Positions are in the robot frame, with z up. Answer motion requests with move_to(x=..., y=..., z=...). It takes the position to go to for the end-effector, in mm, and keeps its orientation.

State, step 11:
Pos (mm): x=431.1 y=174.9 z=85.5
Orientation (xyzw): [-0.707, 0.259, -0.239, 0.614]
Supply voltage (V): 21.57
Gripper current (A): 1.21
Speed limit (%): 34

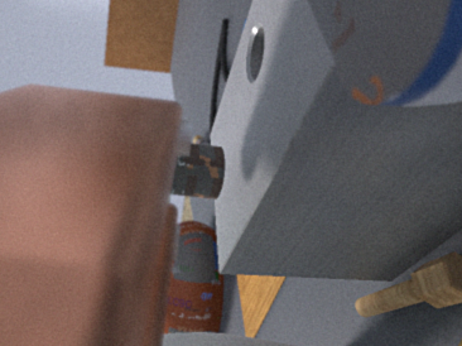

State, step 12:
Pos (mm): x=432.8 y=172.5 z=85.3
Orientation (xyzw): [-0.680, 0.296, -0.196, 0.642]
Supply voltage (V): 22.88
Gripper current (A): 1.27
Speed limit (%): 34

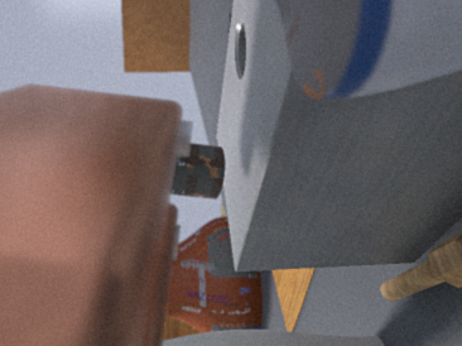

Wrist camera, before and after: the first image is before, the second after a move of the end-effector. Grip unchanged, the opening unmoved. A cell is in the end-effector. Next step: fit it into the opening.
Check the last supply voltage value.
22.88 V
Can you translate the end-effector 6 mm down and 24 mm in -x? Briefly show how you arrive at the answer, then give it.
Now at x=432.8 y=172.5 z=85.3
Move by x=-24.0 y=0.0 z=-6.0
x: 432.8 - 24.0 = 408.8
y: 172.5 + 0.0 = 172.5
z: 85.3 - 6.0 = 79.3
=> move_to(x=408.8, y=172.5, z=79.3)
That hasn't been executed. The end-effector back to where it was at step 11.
move_to(x=431.1, y=174.9, z=85.5)
